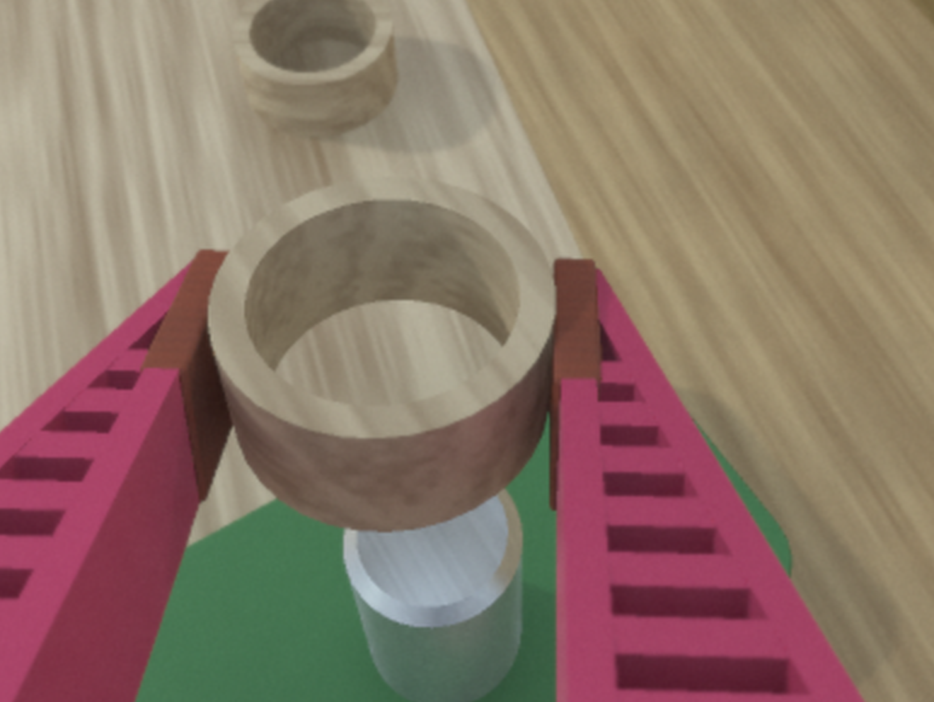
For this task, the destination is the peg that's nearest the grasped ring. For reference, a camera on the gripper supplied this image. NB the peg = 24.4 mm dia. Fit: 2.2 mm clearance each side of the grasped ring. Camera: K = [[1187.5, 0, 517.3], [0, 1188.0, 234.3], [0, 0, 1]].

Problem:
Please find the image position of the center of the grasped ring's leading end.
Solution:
x=393, y=394

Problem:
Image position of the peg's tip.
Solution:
x=432, y=532

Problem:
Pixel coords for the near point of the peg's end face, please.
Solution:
x=443, y=605

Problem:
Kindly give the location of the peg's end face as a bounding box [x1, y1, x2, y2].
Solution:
[356, 463, 507, 606]

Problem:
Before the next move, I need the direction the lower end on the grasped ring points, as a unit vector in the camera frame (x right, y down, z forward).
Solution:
[-0.02, 0.70, 0.71]

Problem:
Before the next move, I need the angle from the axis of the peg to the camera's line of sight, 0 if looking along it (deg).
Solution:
23.5

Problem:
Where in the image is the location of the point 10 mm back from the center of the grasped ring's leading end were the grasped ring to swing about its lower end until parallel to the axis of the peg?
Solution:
x=385, y=348

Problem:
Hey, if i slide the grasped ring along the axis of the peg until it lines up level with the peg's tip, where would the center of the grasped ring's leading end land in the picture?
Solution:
x=411, y=509

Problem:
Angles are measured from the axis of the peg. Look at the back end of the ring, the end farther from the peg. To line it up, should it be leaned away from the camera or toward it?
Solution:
Toward it

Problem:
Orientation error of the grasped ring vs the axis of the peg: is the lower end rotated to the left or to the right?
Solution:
left

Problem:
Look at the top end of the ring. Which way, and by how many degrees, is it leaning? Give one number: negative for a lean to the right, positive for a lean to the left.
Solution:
-2.0°

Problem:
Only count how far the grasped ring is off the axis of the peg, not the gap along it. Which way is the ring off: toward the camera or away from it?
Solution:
Away from the camera, 3.8 mm.

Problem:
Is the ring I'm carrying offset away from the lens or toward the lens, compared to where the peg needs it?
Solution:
It's offset away from the lens.
